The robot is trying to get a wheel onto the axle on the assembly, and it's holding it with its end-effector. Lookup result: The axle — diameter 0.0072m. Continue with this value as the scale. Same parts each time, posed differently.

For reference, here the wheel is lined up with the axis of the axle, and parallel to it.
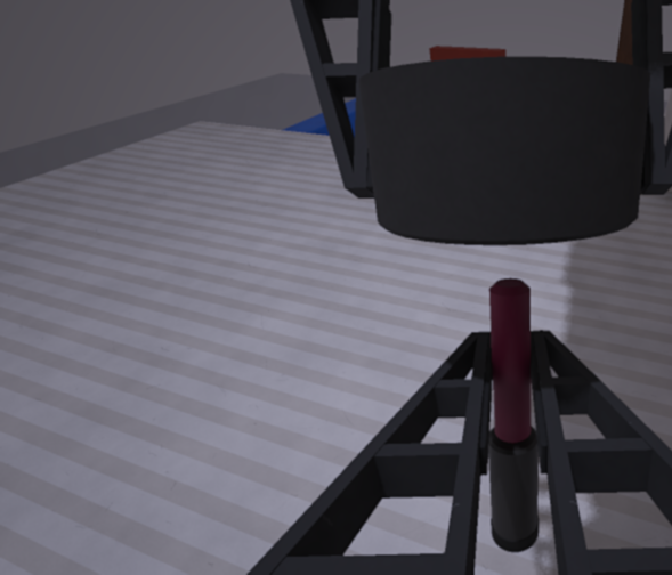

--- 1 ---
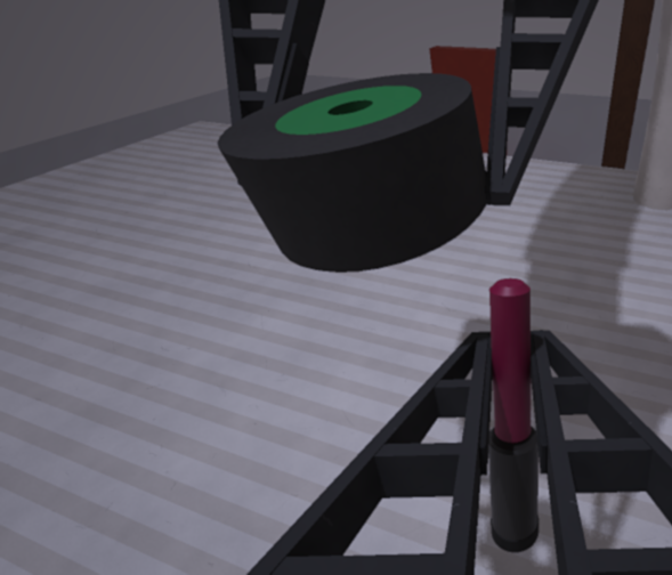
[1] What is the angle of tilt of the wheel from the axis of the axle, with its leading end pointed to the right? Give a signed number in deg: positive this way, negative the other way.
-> 9
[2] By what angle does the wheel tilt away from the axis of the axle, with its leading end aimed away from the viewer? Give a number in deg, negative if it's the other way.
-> 19
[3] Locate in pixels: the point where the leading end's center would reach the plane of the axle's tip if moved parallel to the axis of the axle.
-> (394, 262)
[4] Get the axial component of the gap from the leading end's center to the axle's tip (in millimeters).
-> 10.7 mm

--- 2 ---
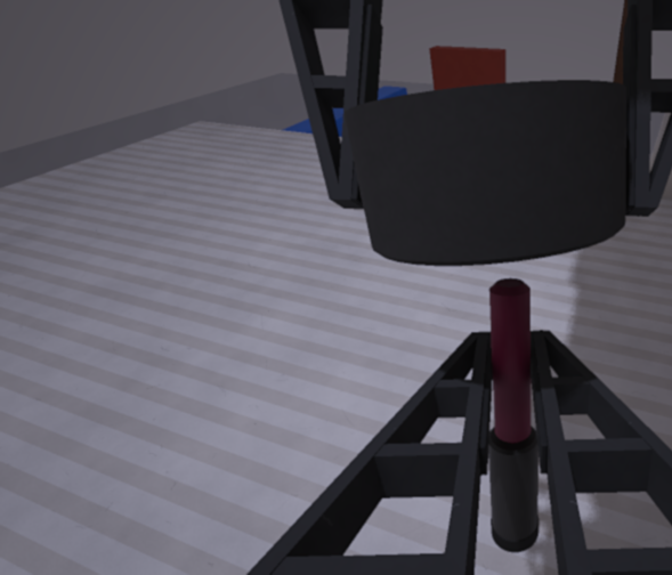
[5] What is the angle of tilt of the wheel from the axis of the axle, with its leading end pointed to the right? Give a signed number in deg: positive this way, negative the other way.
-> 4
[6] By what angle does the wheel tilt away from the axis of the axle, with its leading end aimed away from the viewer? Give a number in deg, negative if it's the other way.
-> -1
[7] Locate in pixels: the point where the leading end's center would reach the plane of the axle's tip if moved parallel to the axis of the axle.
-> (500, 281)
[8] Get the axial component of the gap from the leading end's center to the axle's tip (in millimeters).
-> 8.7 mm

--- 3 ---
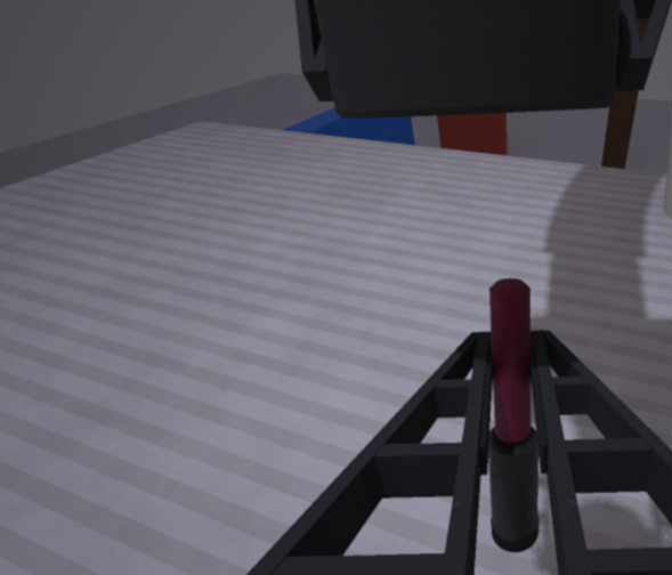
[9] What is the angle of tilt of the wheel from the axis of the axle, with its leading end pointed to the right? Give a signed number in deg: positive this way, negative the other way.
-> 1
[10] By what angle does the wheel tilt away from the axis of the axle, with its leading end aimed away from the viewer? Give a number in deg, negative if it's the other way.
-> 4
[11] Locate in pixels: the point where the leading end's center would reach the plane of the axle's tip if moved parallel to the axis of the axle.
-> (485, 280)
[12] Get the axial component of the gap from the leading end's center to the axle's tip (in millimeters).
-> 27.1 mm

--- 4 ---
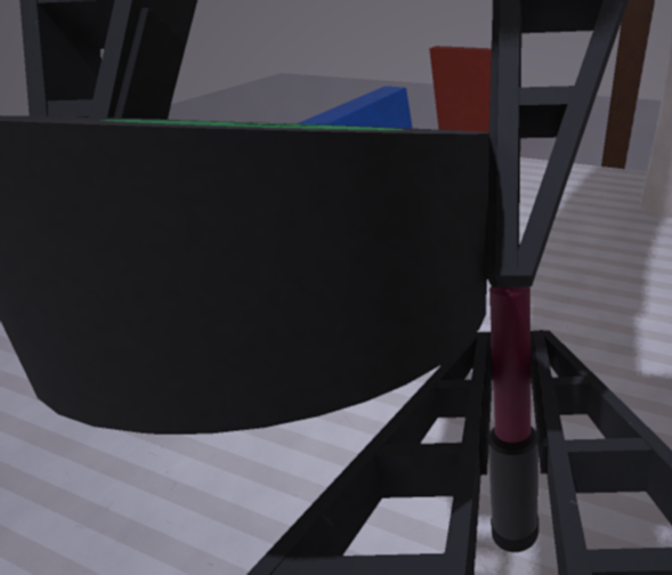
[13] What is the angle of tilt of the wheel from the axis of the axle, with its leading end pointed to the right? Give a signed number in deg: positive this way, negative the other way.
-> -3
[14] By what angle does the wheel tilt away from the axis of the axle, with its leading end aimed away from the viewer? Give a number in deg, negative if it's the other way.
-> 3
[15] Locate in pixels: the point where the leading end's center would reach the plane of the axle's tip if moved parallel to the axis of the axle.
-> (314, 353)
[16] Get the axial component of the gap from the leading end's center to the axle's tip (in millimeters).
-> 5.3 mm

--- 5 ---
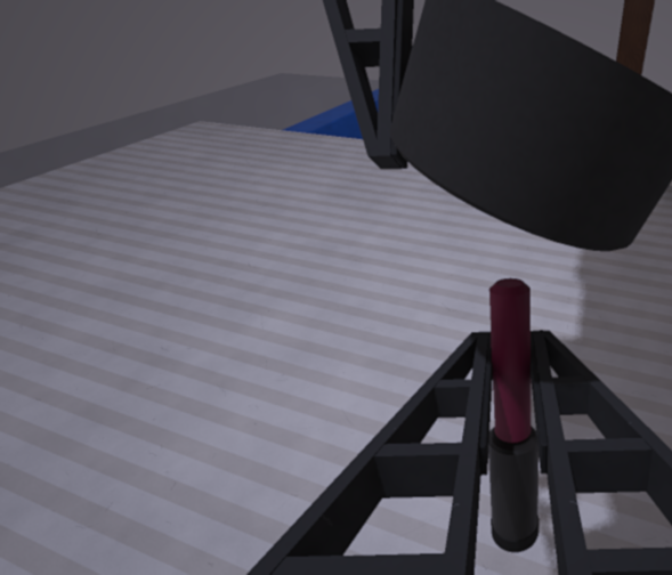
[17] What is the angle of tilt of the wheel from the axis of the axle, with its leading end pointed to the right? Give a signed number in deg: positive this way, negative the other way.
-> -25
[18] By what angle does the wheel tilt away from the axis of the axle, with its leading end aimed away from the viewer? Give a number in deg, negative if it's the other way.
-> 10
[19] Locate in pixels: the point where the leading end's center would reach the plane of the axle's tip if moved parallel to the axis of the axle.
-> (518, 281)
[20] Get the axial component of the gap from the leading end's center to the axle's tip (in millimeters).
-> 16.6 mm

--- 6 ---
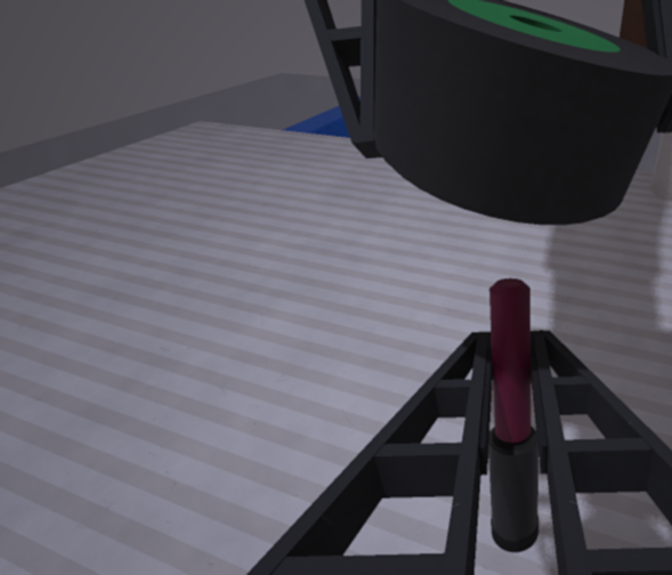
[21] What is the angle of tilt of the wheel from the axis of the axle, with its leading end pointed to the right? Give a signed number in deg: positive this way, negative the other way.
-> -14
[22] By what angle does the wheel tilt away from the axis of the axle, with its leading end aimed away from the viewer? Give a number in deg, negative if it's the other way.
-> 20
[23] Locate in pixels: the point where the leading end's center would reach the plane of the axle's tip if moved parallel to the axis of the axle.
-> (507, 275)
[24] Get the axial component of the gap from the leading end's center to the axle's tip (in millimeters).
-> 20.1 mm

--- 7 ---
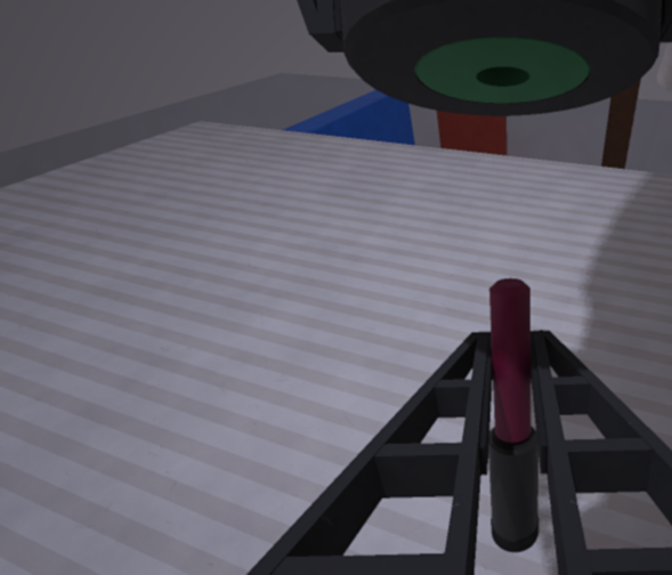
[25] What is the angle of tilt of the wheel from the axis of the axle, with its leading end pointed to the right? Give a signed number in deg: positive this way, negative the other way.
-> -1
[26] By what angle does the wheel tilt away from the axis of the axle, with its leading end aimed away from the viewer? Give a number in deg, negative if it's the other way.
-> -11
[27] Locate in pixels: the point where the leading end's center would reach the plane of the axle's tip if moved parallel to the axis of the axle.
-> (507, 289)
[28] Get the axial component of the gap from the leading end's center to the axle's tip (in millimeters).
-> 31.3 mm
